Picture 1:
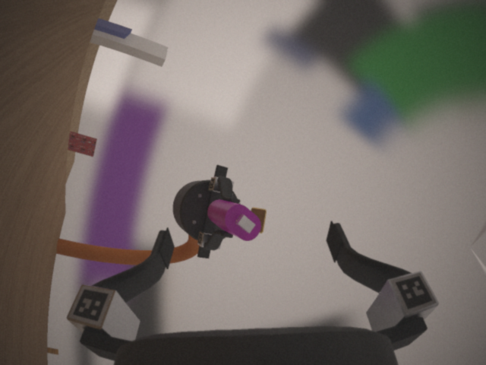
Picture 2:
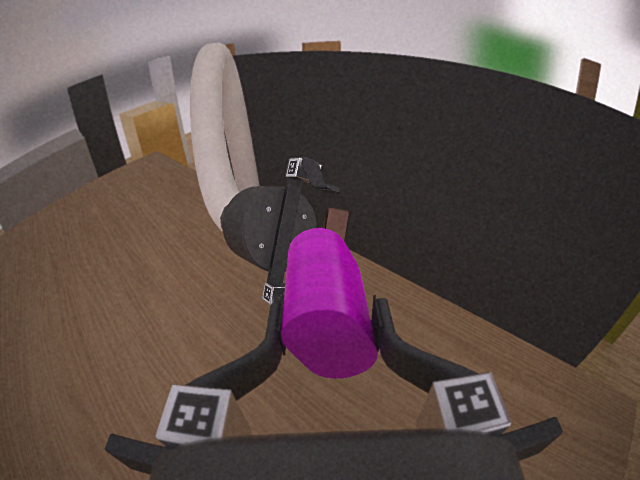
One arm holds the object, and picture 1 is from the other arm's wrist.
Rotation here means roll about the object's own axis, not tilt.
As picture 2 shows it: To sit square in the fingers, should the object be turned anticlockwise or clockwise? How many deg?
26° clockwise
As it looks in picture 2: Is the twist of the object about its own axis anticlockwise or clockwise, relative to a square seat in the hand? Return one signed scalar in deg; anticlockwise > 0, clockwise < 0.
26
